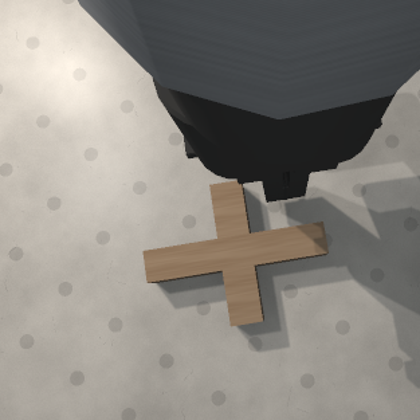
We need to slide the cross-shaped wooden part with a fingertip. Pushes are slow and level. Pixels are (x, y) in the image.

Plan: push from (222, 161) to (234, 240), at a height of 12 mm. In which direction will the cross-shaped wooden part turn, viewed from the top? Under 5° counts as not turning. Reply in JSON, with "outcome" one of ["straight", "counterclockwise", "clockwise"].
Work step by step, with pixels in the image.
In the image, it goes mostly down.
The center of mass is at (237, 253).
The push's line passes through the center of mass.
Pushing down, through the center of mass, slides it with almost no turn.
Answer: {"outcome": "straight"}
